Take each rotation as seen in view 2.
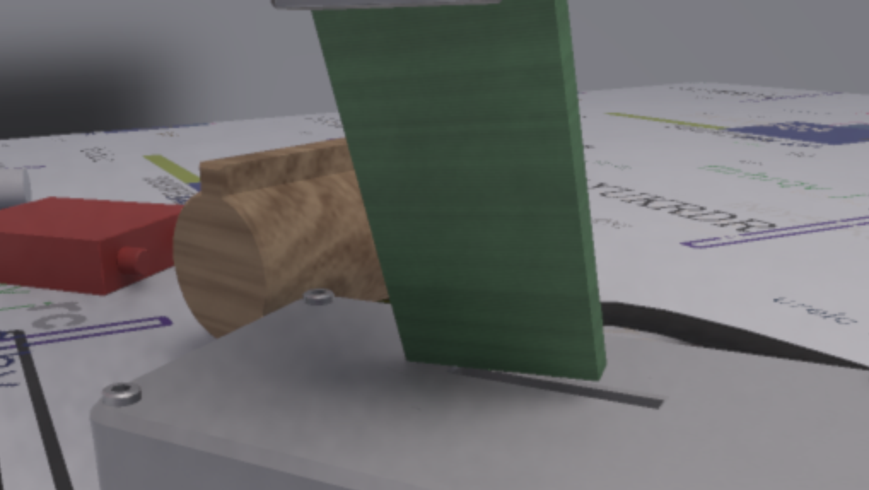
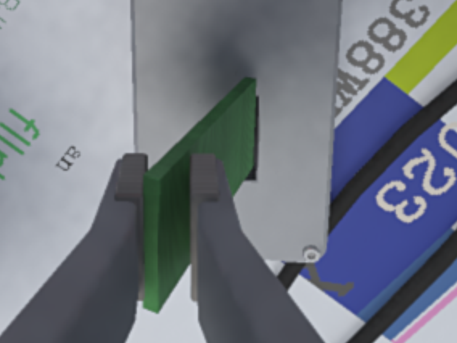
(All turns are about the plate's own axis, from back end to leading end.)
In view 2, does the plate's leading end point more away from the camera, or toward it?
Away
